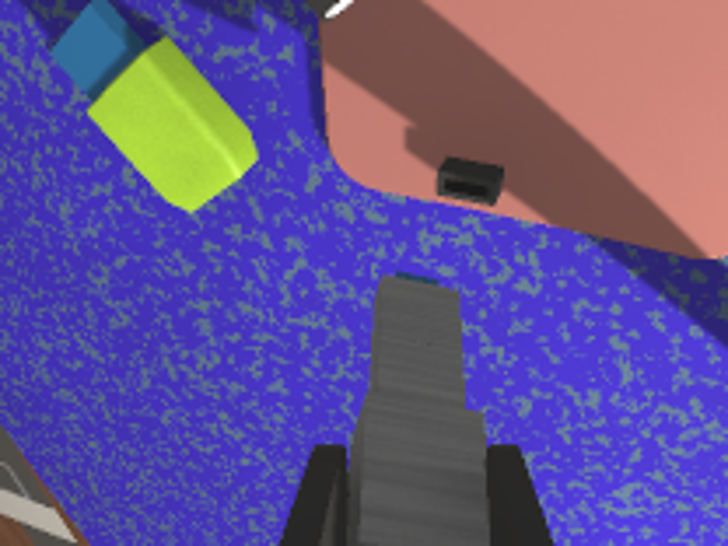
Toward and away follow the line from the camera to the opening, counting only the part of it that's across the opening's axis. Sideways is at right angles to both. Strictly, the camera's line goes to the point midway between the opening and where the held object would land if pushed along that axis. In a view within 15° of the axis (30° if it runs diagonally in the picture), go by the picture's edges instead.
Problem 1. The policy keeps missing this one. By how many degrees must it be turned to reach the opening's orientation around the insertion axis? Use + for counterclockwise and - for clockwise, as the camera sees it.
15°

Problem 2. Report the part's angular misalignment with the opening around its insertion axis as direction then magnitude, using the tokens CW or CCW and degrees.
CW 15

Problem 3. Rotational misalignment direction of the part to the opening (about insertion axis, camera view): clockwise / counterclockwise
clockwise

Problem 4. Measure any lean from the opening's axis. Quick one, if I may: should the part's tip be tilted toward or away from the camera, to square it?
Toward

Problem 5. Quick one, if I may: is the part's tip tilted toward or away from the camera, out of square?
Away

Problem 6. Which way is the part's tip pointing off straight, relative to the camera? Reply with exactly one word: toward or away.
away

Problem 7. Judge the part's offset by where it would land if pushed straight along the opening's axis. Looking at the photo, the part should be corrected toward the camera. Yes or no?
Yes

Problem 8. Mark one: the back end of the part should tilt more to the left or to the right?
left

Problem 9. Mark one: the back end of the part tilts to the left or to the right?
right

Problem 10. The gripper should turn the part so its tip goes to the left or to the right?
So the tip goes to the right.

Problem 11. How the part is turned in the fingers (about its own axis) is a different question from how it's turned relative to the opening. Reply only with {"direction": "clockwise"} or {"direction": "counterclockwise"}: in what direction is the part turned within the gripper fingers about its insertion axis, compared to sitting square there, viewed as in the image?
{"direction": "clockwise"}

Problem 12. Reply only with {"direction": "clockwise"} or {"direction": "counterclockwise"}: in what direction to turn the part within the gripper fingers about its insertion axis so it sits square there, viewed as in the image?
{"direction": "counterclockwise"}

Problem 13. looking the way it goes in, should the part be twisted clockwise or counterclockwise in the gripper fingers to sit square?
counterclockwise
